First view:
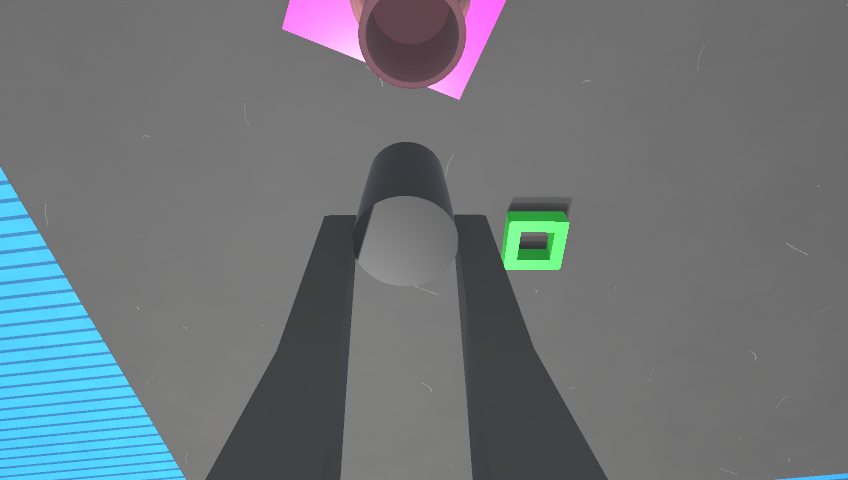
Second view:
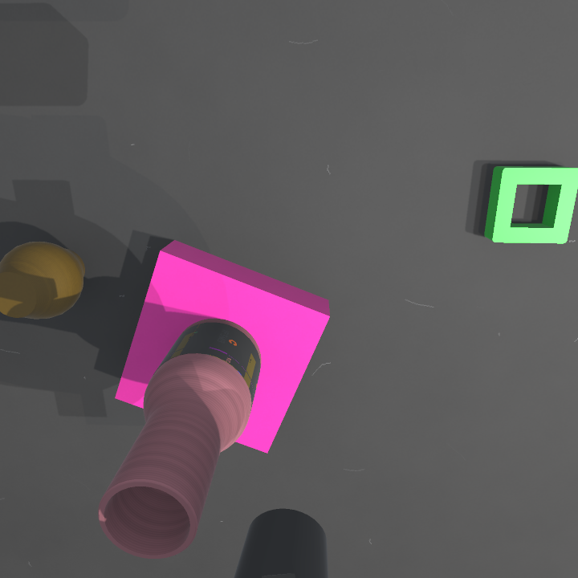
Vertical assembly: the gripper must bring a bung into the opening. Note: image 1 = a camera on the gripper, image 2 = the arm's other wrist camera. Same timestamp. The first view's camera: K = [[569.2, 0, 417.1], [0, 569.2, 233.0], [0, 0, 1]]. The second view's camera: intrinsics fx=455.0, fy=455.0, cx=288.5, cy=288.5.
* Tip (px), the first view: [406, 176]
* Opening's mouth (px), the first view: [412, 36]
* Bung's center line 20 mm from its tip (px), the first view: [405, 216]
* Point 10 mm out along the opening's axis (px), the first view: [413, 50]
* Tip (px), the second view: [286, 540]
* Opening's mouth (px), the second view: [147, 521]
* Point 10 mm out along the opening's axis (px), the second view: [130, 560]
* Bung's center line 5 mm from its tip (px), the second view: [284, 560]
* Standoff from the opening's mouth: 2.5 mm
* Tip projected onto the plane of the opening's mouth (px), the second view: [287, 531]
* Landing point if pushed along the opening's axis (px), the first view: [406, 171]
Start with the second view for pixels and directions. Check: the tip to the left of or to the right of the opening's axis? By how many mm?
31.5 mm right
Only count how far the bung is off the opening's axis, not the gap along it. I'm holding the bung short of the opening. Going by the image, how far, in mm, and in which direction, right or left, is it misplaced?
31.5 mm, right
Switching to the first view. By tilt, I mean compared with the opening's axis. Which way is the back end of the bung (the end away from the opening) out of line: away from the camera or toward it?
Toward it
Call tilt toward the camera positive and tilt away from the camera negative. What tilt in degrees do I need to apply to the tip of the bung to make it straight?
+3°
